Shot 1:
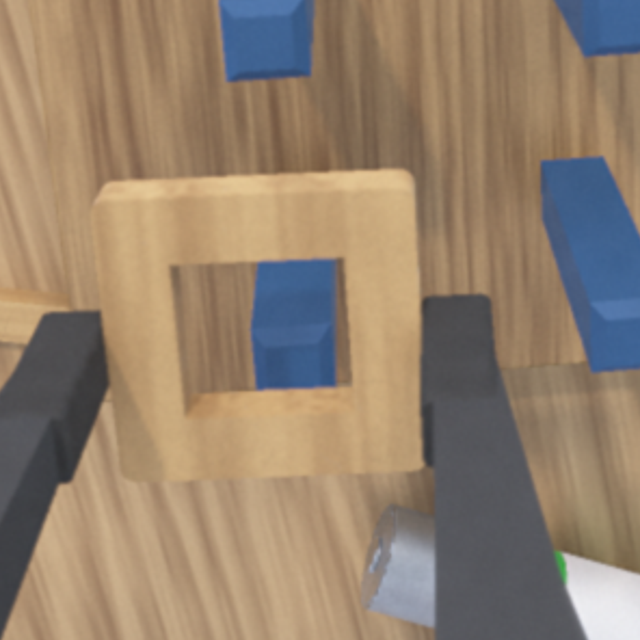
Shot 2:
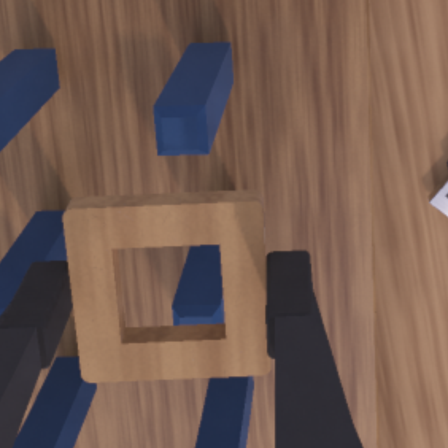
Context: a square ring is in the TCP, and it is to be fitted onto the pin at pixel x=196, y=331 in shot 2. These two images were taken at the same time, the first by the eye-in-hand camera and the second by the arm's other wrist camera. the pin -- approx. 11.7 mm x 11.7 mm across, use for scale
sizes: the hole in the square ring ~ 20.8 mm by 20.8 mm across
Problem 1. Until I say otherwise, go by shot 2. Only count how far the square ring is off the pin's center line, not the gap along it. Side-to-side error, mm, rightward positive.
-8.0 mm
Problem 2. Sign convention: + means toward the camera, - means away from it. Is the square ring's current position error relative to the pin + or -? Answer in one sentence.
The error is +.
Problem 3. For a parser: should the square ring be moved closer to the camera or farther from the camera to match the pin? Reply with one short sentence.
It should be moved farther from the camera.
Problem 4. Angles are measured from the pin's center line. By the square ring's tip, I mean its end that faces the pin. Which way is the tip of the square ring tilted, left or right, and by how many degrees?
Left, 3 degrees
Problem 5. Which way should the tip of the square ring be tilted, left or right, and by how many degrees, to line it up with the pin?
Right, 3 degrees
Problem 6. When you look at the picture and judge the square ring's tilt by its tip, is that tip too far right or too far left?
The tip is too far left.
